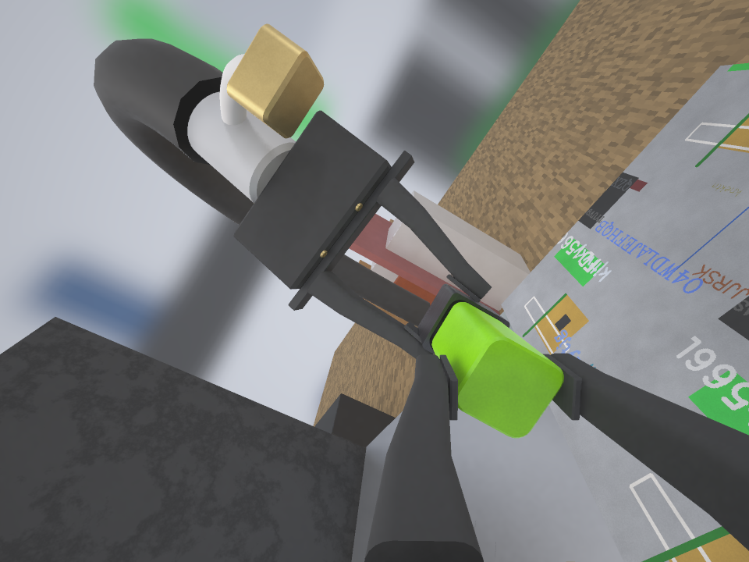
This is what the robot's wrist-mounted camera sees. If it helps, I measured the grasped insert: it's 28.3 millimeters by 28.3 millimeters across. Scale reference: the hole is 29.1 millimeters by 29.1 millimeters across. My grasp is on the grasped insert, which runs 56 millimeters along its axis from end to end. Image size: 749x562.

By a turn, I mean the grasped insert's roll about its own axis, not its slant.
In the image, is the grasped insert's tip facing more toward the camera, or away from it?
away

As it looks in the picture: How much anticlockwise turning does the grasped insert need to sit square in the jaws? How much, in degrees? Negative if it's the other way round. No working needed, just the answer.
+30.4
